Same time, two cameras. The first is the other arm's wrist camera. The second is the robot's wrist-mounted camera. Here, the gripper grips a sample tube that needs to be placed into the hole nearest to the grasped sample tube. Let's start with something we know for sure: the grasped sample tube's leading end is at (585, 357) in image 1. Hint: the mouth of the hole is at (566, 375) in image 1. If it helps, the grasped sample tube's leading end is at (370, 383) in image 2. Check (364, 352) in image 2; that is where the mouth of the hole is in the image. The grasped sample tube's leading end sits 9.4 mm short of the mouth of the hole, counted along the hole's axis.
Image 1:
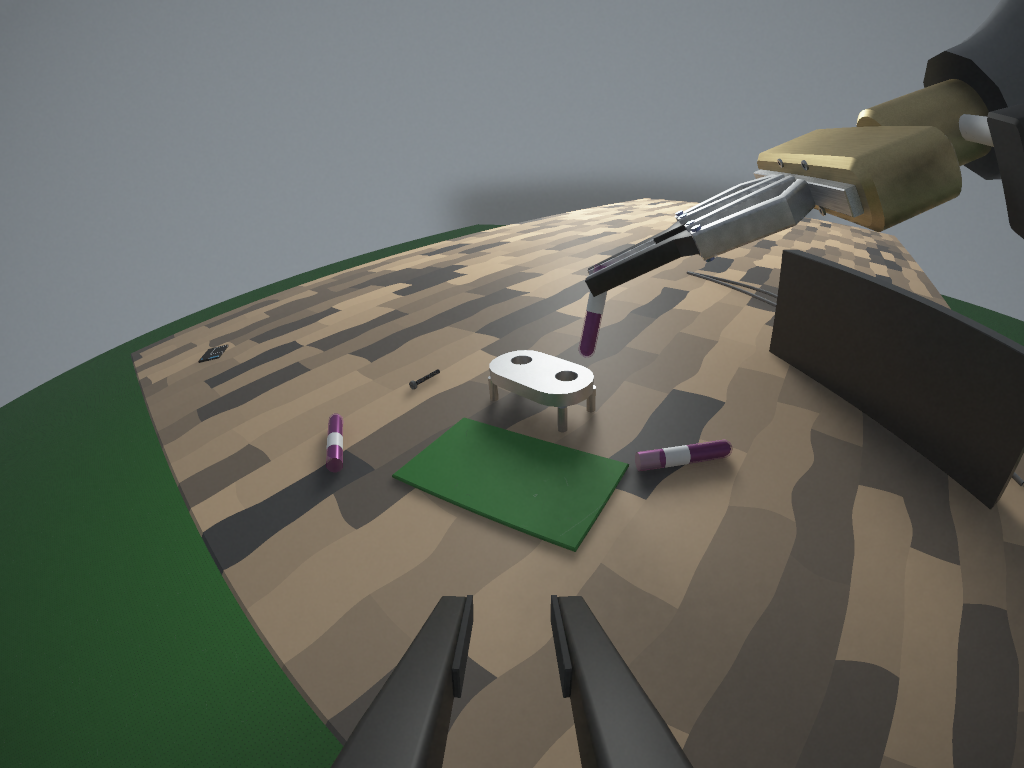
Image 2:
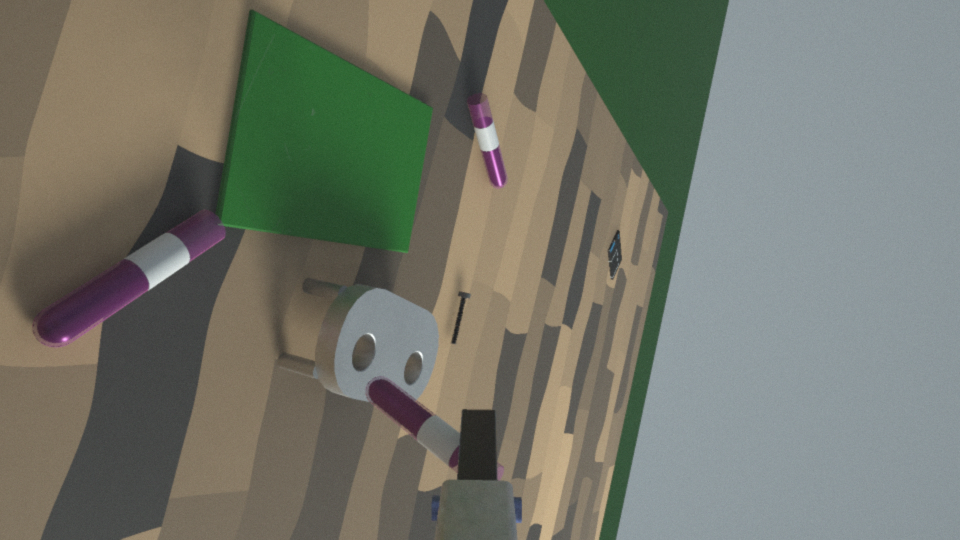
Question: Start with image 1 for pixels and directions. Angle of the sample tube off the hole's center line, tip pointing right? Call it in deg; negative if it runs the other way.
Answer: -12
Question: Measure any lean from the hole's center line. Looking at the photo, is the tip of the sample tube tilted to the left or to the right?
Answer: To the left.
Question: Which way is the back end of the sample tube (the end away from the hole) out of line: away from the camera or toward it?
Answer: Away from the camera
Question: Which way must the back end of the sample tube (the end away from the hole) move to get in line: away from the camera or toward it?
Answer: Toward it
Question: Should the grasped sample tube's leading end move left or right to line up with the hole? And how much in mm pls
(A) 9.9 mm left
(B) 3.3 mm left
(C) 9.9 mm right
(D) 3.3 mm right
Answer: A
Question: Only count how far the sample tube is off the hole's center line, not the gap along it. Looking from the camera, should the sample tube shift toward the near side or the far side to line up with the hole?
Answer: Near side
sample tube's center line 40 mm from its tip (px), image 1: (600, 281)
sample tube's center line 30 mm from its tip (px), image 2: (443, 440)
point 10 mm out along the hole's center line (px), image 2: (390, 359)
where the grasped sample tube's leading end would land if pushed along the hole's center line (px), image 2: (345, 376)
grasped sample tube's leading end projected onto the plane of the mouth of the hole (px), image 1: (585, 373)
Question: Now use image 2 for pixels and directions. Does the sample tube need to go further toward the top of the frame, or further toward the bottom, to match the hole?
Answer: Further toward the top
